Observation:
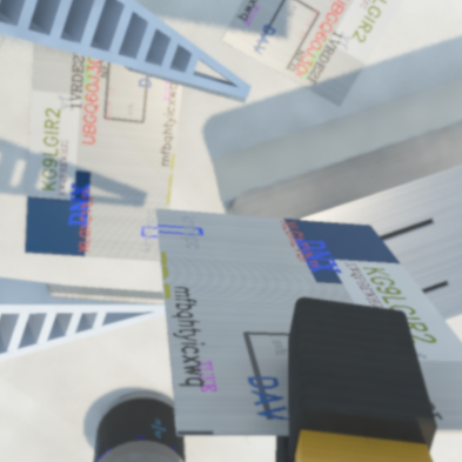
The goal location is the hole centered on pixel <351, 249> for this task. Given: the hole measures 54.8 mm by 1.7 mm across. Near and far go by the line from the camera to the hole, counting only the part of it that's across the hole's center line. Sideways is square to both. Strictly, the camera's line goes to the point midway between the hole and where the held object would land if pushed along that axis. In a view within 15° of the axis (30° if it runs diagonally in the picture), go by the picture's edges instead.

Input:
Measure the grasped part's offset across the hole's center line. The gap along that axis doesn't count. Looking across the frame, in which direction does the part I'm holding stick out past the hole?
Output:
To the left.

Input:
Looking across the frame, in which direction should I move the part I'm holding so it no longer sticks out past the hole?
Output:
To the right.

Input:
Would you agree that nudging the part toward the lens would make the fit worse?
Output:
Yes

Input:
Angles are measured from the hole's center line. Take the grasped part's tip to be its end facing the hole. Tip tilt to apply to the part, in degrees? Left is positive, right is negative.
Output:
-2°

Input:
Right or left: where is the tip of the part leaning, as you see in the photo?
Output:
left

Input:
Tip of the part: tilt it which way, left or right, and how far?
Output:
2° to the right

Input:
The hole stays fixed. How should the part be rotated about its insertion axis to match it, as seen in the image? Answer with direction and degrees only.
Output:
counterclockwise 26 degrees
